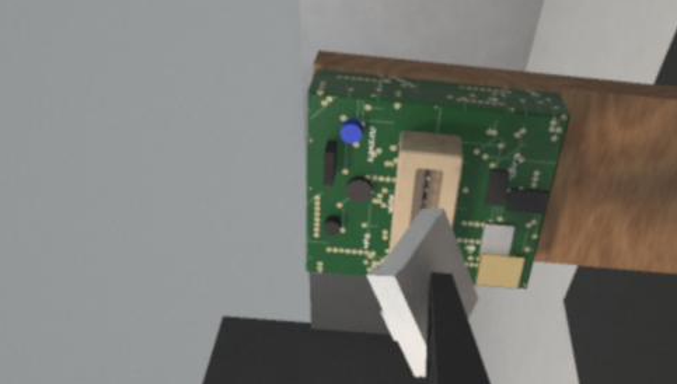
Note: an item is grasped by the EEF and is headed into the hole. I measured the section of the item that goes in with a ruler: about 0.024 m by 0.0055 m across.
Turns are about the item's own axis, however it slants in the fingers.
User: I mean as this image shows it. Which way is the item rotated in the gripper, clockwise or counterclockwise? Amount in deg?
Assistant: 24° counterclockwise

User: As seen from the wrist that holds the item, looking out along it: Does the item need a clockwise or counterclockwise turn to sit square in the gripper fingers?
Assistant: clockwise

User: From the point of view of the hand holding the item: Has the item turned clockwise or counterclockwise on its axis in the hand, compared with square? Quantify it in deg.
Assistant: 24° counterclockwise

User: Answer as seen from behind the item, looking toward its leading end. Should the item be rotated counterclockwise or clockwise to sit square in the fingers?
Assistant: clockwise
